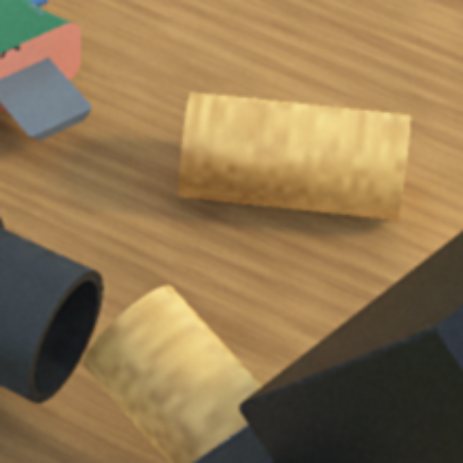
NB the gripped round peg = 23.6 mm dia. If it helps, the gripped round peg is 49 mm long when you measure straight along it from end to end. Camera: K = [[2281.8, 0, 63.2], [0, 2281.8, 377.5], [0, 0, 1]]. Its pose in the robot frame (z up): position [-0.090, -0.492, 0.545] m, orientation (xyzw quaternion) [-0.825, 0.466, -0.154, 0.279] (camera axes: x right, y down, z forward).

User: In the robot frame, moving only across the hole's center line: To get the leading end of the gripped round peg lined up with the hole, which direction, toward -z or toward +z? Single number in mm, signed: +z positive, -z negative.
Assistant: 10.8

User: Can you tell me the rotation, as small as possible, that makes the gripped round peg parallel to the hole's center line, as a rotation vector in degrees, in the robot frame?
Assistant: [-15, 0, 17]

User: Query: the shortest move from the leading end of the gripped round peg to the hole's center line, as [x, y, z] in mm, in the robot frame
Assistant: [-15.8, 0.0, 10.8]

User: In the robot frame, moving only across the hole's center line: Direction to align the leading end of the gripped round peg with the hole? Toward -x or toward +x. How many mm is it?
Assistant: 15.8 mm -x

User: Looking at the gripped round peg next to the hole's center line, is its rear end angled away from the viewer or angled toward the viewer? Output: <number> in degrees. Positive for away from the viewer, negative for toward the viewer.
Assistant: 4

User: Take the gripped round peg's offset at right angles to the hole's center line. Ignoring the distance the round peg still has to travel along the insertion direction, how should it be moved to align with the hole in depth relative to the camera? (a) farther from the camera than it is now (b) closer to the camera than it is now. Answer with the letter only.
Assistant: b

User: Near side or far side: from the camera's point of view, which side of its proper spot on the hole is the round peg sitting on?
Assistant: Far side

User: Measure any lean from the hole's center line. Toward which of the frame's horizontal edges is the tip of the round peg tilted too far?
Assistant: Toward the top edge

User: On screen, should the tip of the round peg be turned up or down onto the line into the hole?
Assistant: down

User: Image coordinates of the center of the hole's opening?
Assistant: [66, 337]

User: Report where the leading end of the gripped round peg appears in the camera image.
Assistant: [127, 326]

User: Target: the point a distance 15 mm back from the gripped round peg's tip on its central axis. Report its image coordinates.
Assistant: [177, 381]

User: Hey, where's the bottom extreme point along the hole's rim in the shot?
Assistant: [40, 393]

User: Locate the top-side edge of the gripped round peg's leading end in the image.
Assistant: [170, 286]

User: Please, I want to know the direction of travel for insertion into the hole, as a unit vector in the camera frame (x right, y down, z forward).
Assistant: [-0.86, -0.41, 0.32]

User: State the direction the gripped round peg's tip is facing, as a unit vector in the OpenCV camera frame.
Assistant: [-0.65, -0.73, 0.23]

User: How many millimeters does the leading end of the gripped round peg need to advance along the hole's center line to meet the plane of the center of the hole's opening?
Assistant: 4.6 mm

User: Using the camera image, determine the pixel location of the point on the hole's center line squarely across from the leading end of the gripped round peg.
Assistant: [87, 347]

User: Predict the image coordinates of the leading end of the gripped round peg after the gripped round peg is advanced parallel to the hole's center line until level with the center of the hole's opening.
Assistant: [107, 317]
